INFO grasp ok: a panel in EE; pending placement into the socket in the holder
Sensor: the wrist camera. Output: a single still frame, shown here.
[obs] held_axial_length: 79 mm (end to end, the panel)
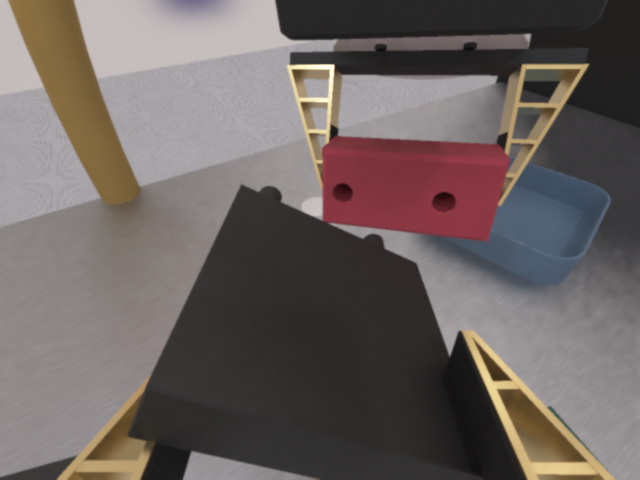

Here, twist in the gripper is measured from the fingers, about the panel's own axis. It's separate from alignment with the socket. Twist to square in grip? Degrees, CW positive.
-29°

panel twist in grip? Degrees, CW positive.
+29°

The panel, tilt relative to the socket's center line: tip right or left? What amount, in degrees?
left, 16°

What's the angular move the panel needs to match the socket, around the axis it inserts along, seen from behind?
29 degrees counterclockwise

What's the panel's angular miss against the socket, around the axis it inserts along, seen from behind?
29 degrees clockwise

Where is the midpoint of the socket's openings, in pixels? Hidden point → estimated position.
(391, 197)

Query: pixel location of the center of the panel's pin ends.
(323, 219)

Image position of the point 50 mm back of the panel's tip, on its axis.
(322, 327)

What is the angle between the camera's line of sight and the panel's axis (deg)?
32°

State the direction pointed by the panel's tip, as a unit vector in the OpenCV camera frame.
[0.01, -0.58, 0.82]

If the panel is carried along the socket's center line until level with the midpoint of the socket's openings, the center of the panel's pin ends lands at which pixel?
(340, 192)

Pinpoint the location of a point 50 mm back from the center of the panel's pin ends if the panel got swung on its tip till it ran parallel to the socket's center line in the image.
(268, 306)
